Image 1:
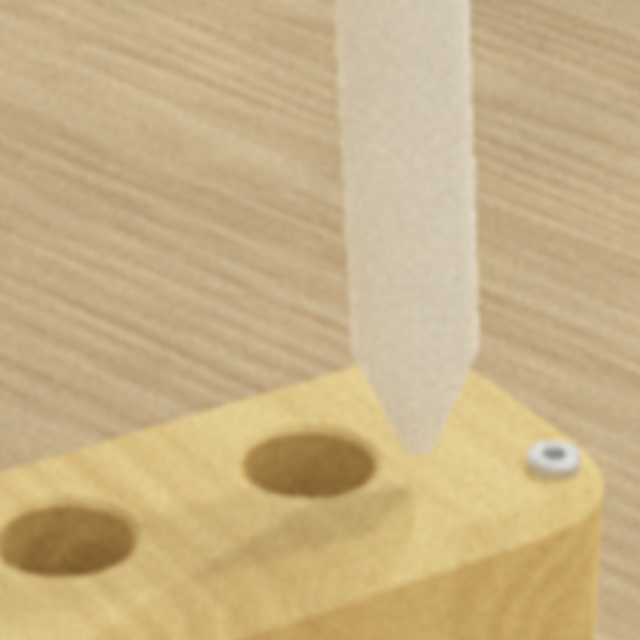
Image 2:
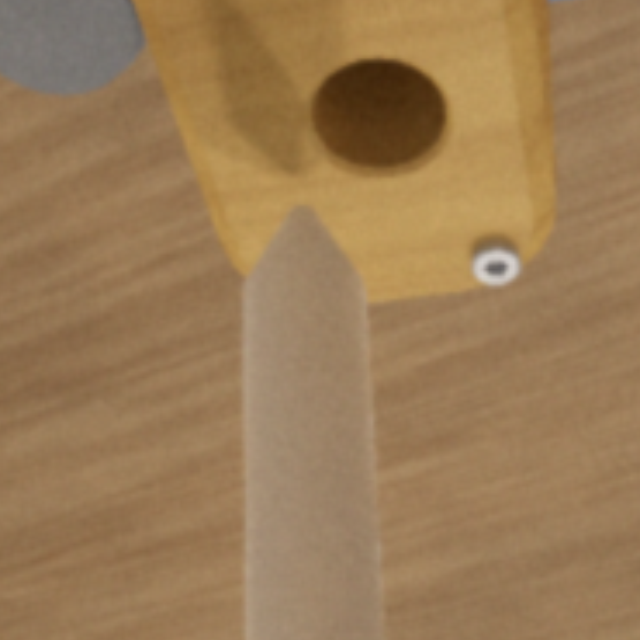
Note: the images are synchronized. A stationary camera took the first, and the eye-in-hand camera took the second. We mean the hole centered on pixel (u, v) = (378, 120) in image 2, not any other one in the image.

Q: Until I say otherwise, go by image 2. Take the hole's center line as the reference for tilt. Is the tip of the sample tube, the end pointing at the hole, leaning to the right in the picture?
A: No

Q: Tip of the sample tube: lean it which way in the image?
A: Right

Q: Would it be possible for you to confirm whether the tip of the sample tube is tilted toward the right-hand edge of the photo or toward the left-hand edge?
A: It is tilted toward the left-hand edge.

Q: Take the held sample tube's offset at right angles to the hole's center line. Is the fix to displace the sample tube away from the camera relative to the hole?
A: No

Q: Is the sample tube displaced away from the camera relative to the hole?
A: Yes

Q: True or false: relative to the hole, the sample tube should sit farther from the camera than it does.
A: False

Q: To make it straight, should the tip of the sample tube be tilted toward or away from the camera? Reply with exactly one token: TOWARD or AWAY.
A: TOWARD

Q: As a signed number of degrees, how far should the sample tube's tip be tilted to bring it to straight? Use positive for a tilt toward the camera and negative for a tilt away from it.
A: +3°

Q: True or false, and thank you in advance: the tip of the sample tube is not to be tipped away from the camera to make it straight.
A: True

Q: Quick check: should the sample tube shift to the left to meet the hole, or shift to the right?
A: It should shift to the right.

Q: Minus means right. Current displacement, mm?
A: 5.8 mm

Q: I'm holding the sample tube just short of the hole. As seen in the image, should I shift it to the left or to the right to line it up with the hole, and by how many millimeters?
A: To the right, 5.8 mm
